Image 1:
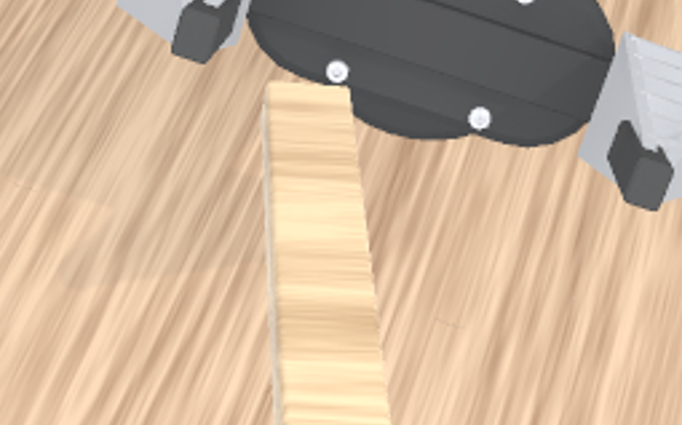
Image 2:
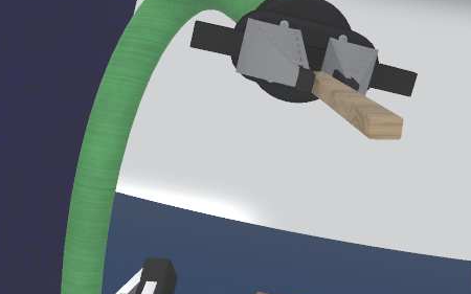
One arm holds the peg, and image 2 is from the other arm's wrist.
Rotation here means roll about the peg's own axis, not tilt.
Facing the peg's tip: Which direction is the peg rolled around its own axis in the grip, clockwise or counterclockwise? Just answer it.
counterclockwise
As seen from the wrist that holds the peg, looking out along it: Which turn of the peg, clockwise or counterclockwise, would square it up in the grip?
counterclockwise
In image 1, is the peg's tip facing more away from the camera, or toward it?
away
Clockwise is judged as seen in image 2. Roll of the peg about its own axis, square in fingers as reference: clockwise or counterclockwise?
counterclockwise
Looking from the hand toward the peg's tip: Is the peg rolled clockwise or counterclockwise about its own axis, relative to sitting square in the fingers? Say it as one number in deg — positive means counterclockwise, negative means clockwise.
-9
